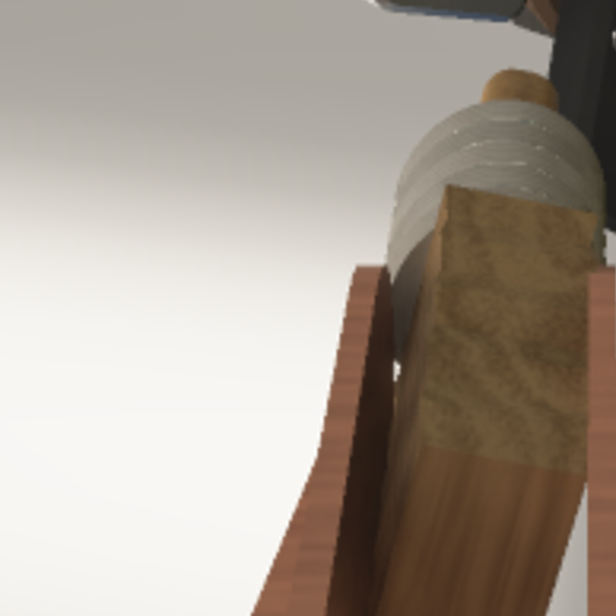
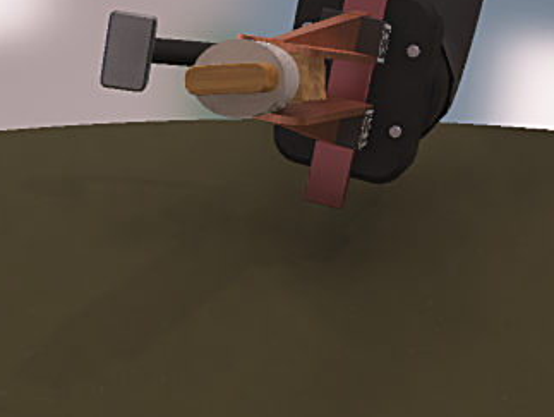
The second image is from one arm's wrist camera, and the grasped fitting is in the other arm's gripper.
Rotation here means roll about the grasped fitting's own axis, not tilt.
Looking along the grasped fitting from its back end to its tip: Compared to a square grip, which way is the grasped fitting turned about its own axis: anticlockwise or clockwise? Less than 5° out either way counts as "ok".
Clockwise

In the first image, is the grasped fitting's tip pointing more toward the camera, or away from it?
Away

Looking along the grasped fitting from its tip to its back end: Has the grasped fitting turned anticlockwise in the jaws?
Yes

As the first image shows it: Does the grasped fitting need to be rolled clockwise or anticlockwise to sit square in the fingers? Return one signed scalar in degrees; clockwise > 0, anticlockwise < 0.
-13
